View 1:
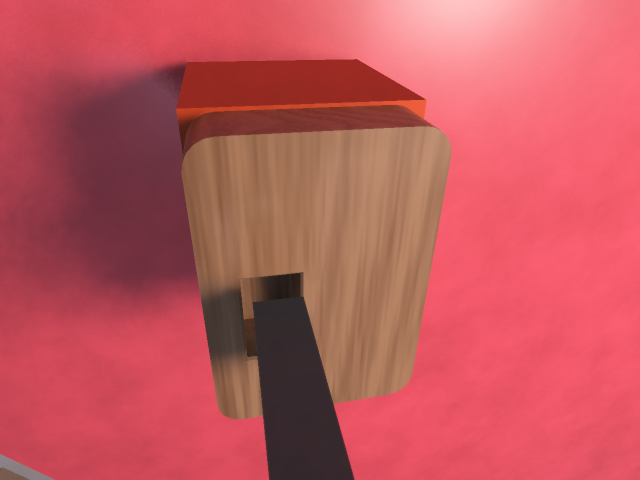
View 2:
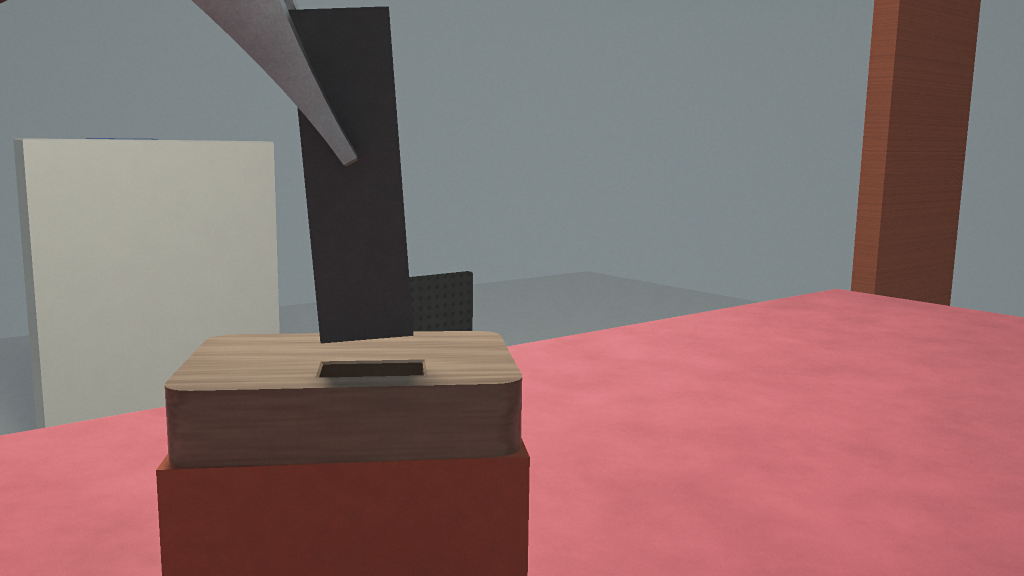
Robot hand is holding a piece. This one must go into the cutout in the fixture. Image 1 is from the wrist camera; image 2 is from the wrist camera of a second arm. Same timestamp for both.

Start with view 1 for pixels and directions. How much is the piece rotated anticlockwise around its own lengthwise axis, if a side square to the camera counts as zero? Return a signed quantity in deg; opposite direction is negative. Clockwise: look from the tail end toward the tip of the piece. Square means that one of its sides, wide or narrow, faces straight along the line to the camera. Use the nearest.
-5
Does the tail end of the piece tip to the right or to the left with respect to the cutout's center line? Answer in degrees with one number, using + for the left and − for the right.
1
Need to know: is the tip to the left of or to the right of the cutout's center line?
Right
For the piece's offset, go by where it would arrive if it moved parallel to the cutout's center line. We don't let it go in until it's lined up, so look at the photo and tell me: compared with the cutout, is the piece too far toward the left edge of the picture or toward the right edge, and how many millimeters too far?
Toward the right edge, 1.3 mm
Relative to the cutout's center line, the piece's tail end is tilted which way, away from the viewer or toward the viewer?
Toward
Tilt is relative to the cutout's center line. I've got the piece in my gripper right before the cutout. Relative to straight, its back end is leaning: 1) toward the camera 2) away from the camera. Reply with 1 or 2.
1
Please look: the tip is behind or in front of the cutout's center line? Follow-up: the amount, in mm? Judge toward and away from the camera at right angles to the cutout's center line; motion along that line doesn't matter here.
1.4 mm in front
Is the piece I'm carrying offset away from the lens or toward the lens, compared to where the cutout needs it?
It's offset toward the lens.
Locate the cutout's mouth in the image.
(272, 318)
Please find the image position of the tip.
(280, 338)
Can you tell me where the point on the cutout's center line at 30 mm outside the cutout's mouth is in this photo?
(284, 381)
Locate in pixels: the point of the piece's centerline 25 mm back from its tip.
(289, 393)
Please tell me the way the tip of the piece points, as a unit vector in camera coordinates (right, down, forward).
[-0.19, -0.45, 0.87]
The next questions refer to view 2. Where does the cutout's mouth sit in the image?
(372, 368)
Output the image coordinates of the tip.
(367, 333)
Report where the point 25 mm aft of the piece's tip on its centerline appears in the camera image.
(362, 267)
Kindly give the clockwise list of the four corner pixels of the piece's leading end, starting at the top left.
(323, 332), (412, 324), (413, 335), (320, 343)
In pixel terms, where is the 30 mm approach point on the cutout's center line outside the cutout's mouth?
(371, 288)
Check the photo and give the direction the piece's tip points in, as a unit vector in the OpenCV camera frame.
[0.05, 0.98, 0.20]
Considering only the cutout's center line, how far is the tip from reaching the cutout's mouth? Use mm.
12.7 mm
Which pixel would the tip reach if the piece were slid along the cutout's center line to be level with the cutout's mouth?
(368, 367)
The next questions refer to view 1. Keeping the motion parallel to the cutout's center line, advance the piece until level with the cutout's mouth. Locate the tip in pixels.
(275, 315)
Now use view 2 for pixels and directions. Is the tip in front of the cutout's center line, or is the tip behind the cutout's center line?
Behind
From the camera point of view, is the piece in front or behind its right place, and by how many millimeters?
Behind, 1.2 mm
